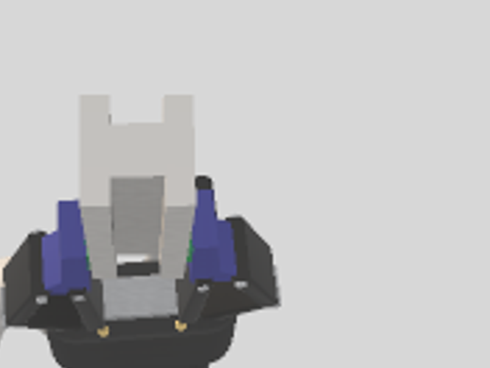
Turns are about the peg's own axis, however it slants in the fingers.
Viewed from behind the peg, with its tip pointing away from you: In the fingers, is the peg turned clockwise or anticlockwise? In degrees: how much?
4° anticlockwise
